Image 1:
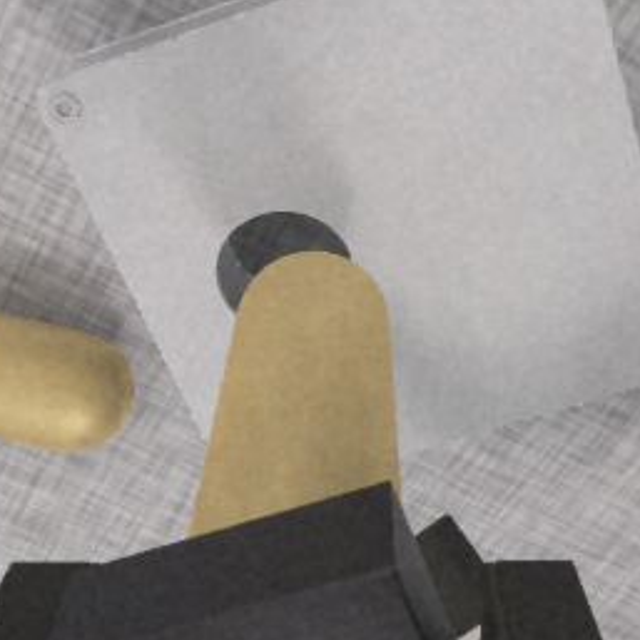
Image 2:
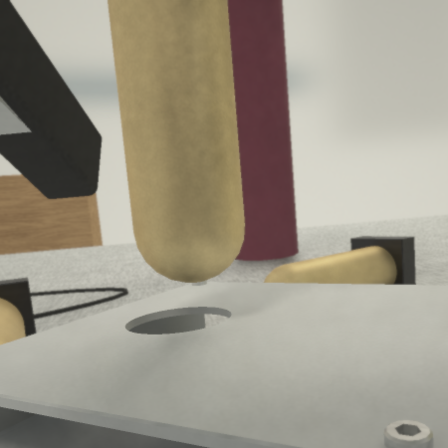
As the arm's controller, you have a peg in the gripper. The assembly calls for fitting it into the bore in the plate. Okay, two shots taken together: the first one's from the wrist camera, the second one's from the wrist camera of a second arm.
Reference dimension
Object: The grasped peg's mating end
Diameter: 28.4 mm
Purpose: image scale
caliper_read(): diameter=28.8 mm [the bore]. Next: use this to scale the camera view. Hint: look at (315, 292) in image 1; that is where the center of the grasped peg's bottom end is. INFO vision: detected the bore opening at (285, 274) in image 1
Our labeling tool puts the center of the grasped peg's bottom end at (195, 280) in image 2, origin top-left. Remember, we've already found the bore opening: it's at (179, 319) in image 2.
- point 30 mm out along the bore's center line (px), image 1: (274, 350)
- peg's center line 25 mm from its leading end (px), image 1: (310, 359)
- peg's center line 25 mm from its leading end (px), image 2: (186, 185)
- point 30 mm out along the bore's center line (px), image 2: (167, 209)
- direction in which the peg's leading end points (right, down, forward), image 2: [0.07, 0.99, 0.15]
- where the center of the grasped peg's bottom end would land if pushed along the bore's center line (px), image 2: (199, 320)
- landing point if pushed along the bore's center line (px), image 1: (317, 267)
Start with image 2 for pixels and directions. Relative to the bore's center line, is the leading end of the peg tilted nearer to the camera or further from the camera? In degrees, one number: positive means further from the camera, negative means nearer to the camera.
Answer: 0
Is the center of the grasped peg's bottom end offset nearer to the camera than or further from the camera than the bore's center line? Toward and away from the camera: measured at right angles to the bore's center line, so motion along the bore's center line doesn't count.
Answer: nearer
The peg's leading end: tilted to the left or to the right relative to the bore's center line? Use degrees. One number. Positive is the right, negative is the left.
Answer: 0
